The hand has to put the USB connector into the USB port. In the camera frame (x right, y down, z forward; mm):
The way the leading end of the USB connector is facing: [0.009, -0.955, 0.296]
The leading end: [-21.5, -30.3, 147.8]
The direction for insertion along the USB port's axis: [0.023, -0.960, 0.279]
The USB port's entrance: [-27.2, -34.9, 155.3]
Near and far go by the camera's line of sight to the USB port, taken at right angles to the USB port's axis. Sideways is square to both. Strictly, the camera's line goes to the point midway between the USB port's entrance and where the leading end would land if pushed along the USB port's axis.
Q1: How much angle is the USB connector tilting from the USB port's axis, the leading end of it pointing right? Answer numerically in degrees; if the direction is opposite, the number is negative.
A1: -1

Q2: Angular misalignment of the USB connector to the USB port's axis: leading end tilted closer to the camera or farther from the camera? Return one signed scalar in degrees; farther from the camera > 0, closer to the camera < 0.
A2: 1

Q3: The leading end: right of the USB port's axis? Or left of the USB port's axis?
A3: Right

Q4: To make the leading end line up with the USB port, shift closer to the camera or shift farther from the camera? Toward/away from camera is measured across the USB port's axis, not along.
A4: Farther
